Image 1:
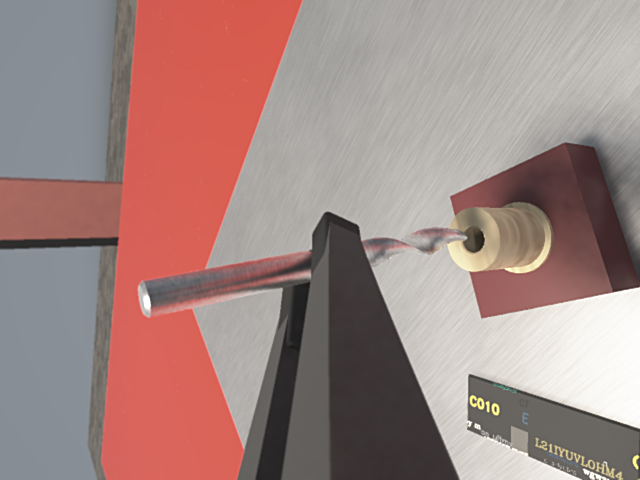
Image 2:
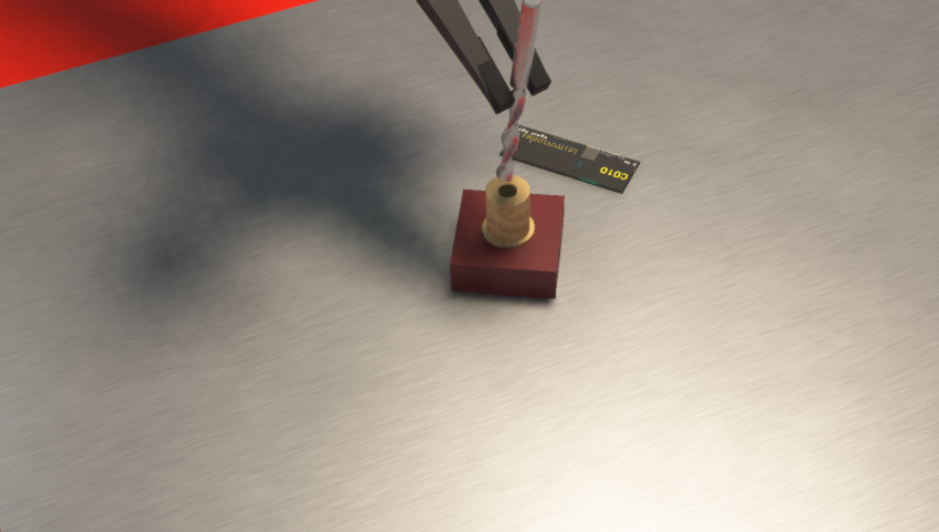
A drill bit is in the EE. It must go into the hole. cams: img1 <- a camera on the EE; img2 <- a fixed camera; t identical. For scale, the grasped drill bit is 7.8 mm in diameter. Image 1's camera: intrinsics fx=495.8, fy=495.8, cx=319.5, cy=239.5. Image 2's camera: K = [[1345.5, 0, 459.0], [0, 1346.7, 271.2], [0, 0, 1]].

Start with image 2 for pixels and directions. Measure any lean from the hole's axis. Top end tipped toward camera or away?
away

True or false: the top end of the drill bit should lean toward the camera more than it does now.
True

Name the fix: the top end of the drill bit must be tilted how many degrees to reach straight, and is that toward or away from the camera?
4 degrees toward the camera

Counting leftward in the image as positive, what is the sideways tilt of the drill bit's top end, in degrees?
-8°

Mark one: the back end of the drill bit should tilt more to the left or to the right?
left

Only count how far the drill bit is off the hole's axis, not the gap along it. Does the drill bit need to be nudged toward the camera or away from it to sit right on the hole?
Away from it

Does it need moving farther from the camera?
Yes.

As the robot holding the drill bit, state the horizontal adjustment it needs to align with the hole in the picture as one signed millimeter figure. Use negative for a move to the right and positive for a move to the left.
-1.7 mm

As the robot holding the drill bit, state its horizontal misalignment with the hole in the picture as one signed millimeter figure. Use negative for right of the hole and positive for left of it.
+1.7 mm
